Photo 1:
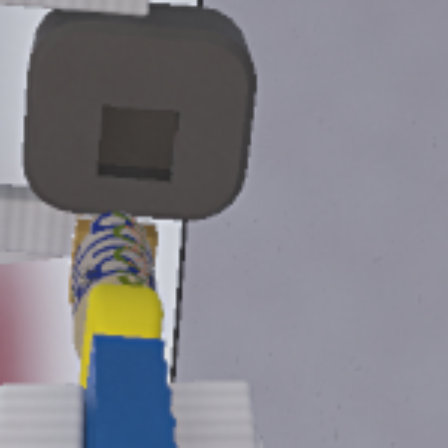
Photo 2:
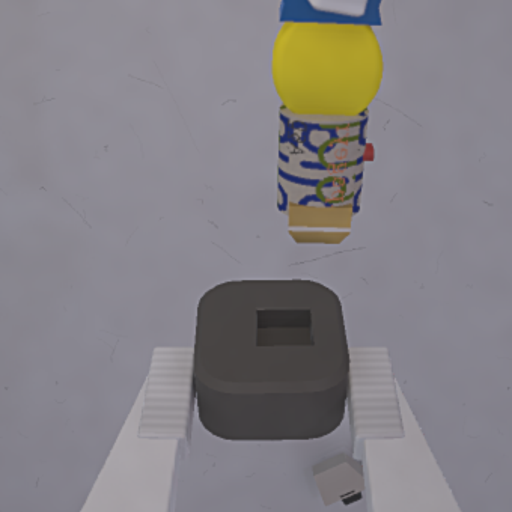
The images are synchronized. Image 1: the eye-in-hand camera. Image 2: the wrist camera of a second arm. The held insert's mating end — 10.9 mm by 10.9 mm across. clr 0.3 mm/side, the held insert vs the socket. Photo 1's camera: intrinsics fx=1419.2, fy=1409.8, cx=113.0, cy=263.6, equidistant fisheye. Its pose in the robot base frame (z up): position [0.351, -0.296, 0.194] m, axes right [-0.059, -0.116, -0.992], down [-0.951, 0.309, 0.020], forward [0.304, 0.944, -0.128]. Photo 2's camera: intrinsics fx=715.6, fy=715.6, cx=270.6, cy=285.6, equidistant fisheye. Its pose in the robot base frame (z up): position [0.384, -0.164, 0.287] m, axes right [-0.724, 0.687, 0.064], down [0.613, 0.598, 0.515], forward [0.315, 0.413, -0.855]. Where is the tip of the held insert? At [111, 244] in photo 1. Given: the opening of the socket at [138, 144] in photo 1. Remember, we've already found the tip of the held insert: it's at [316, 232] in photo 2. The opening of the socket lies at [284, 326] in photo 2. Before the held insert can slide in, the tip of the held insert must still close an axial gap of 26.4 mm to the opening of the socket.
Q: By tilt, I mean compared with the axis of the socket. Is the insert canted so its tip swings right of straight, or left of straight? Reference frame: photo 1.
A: Left
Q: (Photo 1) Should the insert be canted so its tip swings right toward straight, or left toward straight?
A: Right
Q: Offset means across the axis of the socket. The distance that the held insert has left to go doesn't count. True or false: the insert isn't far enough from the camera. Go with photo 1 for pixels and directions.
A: False
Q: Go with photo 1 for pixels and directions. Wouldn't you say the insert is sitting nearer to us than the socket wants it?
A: No
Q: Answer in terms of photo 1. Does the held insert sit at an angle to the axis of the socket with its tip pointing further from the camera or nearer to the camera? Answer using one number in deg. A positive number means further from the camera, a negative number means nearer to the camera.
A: -1
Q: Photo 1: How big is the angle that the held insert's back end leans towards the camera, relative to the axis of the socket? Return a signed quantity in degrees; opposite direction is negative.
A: -1
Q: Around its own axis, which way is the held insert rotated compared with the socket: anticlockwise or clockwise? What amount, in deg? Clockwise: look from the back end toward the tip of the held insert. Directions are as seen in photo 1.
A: 2° clockwise
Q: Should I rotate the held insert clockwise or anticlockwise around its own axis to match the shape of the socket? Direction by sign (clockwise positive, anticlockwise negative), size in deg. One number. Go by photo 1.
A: -2
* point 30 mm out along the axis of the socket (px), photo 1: [141, 220]
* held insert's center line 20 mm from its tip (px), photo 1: [115, 311]
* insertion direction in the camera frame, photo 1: [0.00, -0.42, 0.91]
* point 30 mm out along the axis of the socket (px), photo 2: [286, 205]
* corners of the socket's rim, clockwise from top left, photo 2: [257, 309], [310, 308], [313, 344], [257, 345]
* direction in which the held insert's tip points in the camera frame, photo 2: [-0.02, 0.80, 0.59]
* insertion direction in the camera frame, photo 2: [0.00, 0.79, 0.62]
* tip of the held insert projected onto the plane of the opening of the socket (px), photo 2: [311, 337]
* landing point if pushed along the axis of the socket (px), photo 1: [111, 175]
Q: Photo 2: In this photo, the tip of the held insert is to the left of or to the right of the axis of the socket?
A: right
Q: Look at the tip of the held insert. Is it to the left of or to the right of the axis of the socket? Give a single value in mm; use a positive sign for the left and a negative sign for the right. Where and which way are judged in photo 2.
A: -5.7
